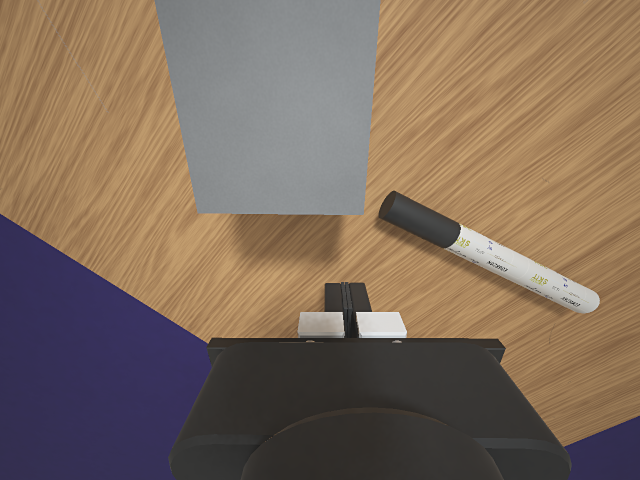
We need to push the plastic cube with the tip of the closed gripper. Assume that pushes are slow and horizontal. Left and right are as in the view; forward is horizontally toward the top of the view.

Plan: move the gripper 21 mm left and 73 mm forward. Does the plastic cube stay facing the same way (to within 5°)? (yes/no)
yes

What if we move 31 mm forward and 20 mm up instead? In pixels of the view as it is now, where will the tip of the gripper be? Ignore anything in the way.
(349, 268)
